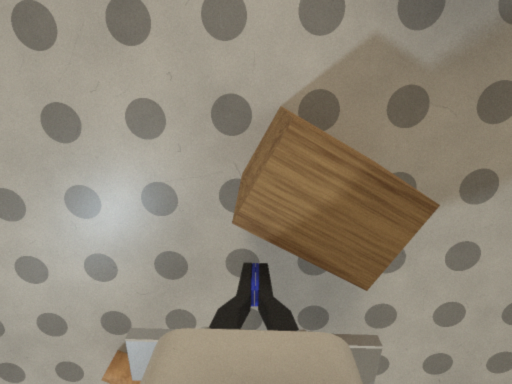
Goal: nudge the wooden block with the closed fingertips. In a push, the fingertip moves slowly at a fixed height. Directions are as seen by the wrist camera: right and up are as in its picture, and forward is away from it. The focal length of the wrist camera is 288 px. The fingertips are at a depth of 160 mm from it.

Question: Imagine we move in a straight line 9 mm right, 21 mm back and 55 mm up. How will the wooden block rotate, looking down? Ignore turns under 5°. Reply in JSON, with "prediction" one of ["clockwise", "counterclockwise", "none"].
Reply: {"prediction": "clockwise"}

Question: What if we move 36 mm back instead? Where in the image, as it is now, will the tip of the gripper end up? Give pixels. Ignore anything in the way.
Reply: [255, 293]

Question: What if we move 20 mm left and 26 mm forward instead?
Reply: [224, 259]

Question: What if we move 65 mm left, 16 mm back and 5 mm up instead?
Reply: [123, 268]
